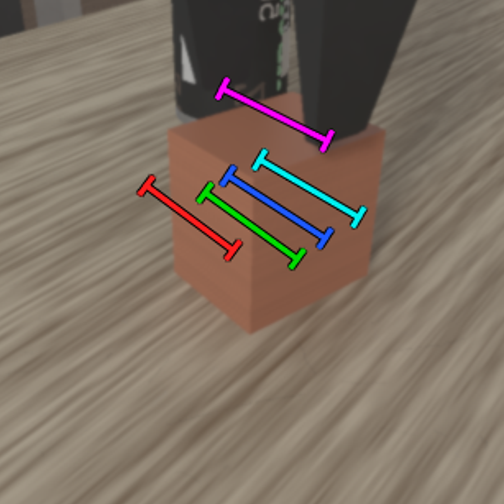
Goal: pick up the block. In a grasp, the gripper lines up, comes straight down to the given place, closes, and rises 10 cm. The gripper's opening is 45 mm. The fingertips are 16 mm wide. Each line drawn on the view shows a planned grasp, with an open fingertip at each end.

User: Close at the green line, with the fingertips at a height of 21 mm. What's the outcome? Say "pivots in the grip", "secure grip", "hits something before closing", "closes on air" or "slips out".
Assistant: secure grip
